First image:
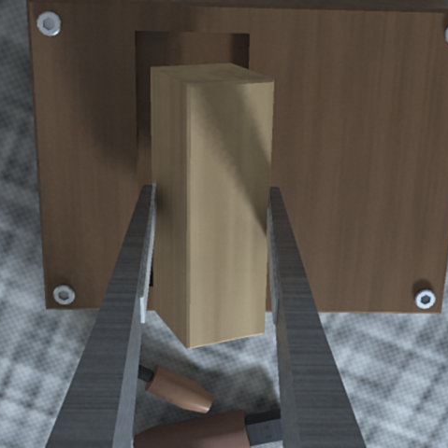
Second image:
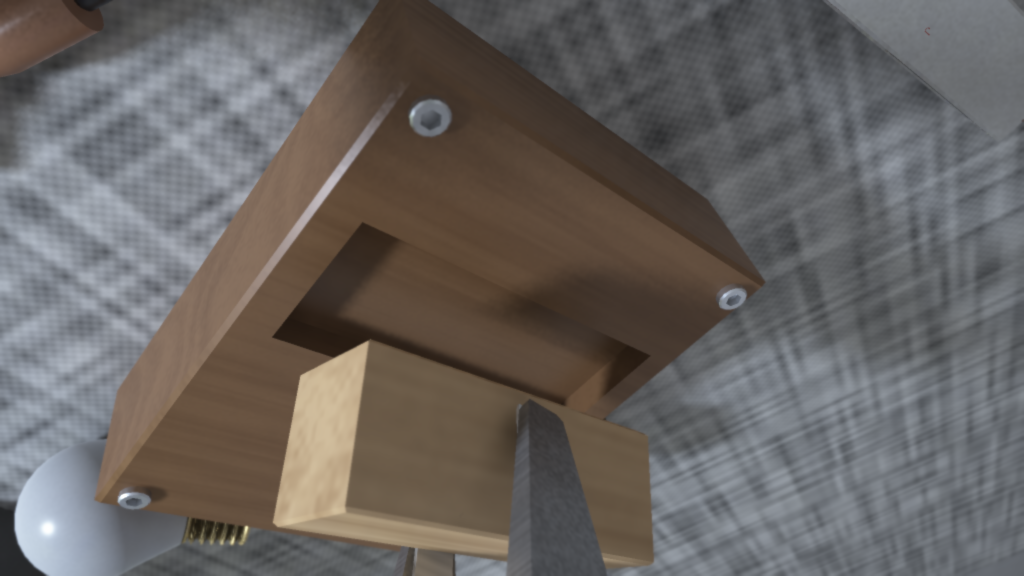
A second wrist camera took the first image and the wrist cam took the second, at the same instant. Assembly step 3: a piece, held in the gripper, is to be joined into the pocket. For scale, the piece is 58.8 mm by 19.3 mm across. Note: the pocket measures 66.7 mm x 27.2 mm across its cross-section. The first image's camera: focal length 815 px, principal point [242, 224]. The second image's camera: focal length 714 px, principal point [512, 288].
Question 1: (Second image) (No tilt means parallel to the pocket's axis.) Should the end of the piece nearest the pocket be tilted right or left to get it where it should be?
left
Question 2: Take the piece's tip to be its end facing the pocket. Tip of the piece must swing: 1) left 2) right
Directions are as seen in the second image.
1
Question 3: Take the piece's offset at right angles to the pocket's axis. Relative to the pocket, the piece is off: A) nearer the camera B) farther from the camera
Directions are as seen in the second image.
A
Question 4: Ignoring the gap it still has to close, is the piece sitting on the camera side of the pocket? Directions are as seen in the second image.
Yes
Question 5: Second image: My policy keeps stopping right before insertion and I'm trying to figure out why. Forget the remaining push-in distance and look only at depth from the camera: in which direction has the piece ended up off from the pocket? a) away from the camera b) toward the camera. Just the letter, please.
b
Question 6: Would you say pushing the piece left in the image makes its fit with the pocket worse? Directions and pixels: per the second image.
Yes
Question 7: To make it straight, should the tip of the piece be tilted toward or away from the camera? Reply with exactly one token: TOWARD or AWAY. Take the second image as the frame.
AWAY
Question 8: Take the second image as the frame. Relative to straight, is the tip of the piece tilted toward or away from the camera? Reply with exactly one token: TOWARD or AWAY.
TOWARD
